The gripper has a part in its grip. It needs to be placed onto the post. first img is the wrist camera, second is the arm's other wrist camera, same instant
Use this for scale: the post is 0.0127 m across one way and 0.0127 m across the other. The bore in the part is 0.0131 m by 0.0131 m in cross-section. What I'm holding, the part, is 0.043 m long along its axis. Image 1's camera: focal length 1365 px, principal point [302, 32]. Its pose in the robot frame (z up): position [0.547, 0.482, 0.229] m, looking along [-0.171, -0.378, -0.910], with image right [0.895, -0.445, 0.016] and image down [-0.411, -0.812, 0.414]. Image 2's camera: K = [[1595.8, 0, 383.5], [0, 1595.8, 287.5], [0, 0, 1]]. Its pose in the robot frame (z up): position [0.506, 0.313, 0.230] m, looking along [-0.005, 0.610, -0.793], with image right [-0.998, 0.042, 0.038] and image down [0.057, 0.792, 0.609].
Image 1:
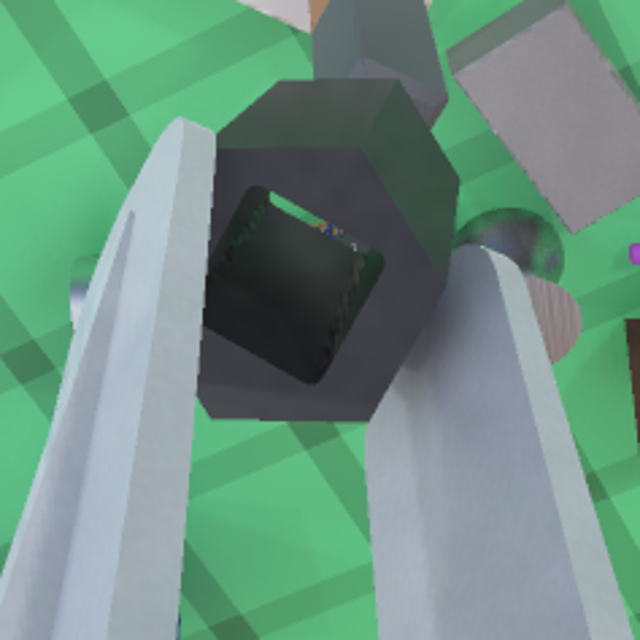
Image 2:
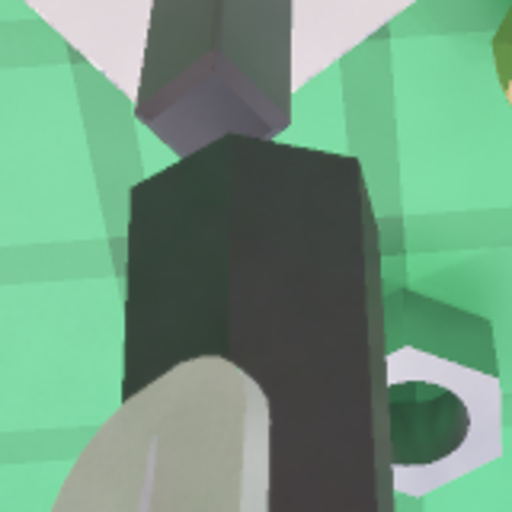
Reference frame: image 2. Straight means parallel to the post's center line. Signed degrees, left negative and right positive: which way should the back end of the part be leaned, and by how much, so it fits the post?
-3.1°
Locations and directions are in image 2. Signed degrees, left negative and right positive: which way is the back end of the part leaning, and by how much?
+3.1°
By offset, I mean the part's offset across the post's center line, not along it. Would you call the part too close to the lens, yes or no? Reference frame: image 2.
No
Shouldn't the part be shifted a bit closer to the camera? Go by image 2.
Yes
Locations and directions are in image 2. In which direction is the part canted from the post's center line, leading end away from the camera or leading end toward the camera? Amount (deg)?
toward, 20.5°
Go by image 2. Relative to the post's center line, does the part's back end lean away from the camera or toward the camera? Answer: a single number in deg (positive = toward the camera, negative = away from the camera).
-20.5
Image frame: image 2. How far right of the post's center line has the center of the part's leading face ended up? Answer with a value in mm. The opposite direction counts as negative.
5.4
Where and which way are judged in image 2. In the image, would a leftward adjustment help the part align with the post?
Yes
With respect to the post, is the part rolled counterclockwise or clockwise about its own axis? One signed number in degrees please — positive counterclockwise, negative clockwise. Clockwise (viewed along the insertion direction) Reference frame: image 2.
0.0
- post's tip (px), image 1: [383, 123]
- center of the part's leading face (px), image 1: [342, 179]
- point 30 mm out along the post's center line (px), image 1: [403, 261]
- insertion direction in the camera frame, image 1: [-0.02, -0.41, 0.91]
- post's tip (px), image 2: [212, 125]
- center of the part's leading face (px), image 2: [257, 208]
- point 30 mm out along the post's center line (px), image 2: [197, 293]
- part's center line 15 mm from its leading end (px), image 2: [259, 333]
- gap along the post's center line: 13.1 mm
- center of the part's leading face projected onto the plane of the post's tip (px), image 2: [260, 140]
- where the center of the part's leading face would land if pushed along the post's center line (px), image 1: [337, 125]
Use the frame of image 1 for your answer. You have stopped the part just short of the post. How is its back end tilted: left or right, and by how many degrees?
Left, 6.8°
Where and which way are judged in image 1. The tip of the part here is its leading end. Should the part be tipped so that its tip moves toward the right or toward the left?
Its tip should move toward the left.
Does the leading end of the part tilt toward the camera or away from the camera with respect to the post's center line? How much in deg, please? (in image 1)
away, 19.6°
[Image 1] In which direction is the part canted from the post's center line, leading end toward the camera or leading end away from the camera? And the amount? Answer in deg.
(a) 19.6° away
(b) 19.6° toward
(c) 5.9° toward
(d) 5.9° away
a
